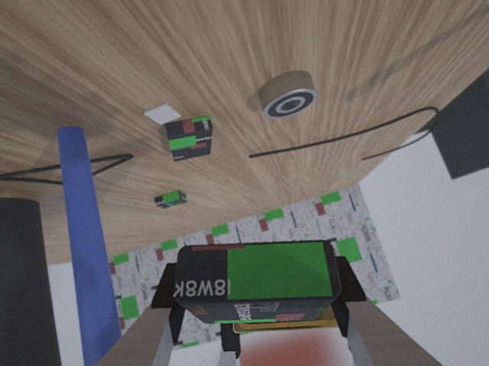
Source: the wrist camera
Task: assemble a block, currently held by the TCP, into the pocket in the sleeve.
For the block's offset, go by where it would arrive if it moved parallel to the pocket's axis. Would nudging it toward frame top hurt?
No
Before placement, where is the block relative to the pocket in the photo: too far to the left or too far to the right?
It's too far to the left.
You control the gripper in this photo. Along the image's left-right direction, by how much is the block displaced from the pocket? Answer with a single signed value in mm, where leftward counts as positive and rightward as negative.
+9.6 mm
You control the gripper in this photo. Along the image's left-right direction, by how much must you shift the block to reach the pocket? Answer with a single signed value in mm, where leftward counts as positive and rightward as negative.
-9.6 mm
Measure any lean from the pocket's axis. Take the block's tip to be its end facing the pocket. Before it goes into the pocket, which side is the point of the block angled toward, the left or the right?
It's angled toward the left.
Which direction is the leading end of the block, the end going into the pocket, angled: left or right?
left
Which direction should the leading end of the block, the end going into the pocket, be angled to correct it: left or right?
right
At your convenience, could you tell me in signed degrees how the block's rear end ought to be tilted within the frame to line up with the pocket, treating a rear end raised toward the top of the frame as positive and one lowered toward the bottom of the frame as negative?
-7°
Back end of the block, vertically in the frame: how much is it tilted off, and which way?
7°, up
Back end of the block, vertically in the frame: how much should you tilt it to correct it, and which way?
7°, down
